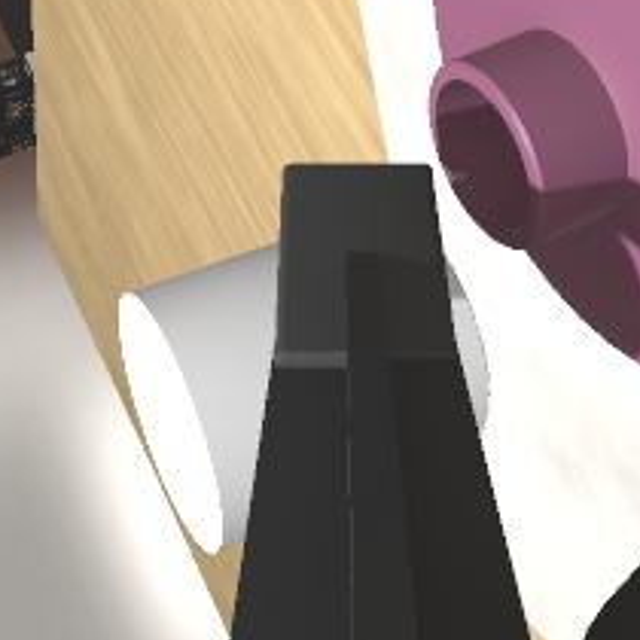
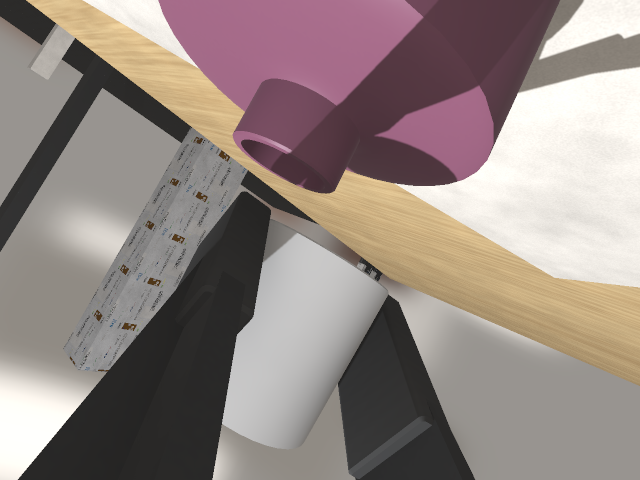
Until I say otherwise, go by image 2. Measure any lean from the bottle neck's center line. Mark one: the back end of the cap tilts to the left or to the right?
left
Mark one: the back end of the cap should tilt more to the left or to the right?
right
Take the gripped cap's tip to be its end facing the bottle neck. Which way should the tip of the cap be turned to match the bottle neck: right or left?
Left
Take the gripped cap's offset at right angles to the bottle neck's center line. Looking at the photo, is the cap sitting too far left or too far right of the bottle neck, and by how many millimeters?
Too far right, 16.2 mm
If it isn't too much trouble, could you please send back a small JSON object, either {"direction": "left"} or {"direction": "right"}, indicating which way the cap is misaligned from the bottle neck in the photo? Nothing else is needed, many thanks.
{"direction": "right"}
